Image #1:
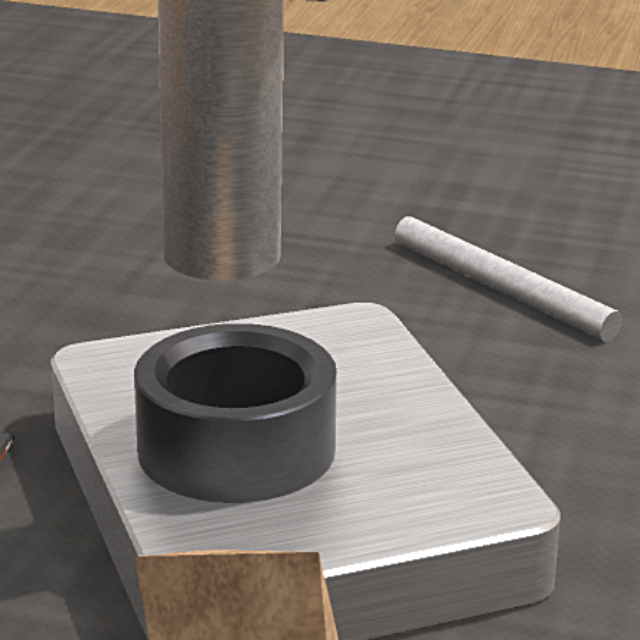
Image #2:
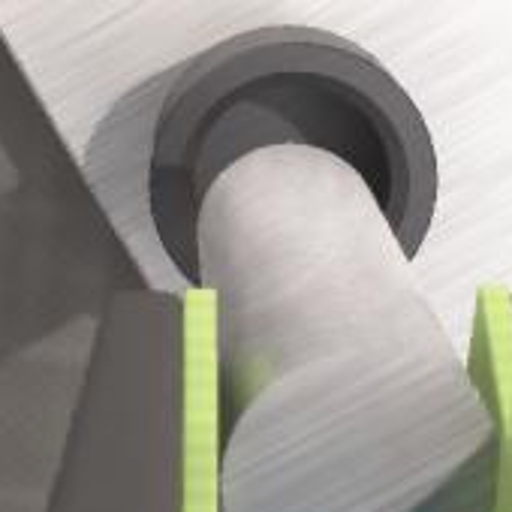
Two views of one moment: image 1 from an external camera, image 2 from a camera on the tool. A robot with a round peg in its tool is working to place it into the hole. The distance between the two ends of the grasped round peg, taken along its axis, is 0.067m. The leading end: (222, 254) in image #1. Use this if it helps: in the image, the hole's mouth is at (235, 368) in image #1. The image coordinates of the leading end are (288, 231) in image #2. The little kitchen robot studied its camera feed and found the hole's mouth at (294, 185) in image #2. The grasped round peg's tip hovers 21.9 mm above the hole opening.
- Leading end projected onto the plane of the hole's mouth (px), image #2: (277, 187)
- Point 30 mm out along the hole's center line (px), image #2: (313, 248)
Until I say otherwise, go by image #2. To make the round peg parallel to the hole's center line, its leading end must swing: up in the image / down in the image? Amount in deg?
Down, 1°
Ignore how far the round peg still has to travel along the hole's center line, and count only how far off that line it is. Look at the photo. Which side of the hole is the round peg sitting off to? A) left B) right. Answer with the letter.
A
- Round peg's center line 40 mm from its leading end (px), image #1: (221, 27)
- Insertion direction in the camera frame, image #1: [-0.04, 0.88, 0.47]
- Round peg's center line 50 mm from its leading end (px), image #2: (337, 395)
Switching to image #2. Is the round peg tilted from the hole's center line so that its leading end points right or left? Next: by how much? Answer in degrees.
Left, 1°
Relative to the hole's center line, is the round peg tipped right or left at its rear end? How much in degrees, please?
Right, 1°
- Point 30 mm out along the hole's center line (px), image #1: (233, 210)
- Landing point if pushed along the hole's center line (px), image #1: (224, 367)
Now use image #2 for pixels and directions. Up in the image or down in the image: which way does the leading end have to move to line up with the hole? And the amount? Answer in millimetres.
0 mm
